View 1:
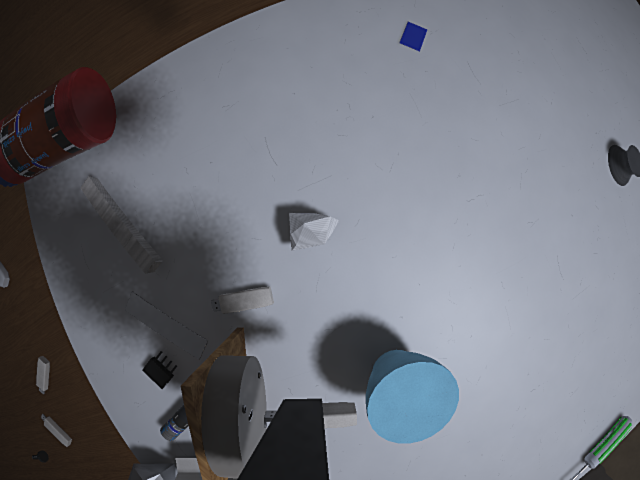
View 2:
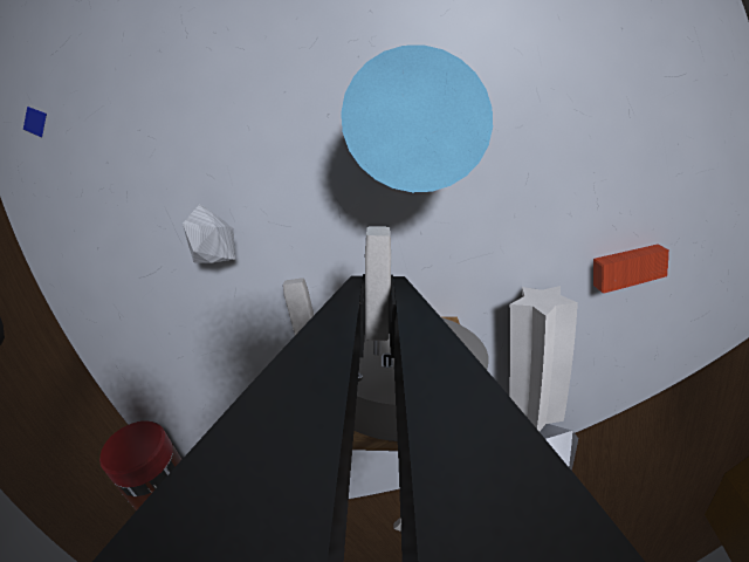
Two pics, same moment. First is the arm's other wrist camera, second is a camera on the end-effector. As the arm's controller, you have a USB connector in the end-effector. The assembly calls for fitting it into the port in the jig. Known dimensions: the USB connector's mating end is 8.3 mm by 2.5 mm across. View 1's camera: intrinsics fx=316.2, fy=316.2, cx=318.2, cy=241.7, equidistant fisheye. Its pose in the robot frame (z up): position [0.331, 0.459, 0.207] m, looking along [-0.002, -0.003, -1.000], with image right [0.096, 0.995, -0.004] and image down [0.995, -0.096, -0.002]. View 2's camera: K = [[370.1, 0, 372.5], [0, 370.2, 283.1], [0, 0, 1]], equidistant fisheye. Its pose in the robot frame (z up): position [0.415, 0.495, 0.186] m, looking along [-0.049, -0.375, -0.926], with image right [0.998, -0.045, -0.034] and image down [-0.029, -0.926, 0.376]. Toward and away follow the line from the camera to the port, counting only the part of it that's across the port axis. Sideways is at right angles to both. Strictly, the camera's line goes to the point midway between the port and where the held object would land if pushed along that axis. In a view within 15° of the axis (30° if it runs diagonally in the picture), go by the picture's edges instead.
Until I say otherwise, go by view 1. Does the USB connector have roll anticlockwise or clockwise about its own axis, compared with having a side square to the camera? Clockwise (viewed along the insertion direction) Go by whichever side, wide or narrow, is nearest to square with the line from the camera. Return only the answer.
anticlockwise
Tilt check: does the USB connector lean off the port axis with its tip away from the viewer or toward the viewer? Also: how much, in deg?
0°
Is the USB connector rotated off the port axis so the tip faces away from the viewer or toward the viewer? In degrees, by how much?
0°
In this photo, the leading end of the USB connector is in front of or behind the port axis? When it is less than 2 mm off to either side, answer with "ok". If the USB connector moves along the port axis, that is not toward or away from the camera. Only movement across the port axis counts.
in front
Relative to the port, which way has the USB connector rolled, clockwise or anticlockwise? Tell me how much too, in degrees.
anticlockwise, 1°
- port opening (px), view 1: [250, 415]
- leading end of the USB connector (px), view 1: [265, 415]
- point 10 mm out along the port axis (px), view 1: [270, 416]
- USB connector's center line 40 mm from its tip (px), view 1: [350, 413]
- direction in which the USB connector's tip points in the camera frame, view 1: [-1.00, 0.05, 0.00]
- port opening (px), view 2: [387, 360]
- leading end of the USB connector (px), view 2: [377, 349]
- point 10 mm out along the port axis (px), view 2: [388, 337]
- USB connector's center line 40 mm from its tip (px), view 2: [378, 238]
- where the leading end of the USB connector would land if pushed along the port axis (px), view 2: [376, 369]
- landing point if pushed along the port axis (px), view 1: [247, 415]
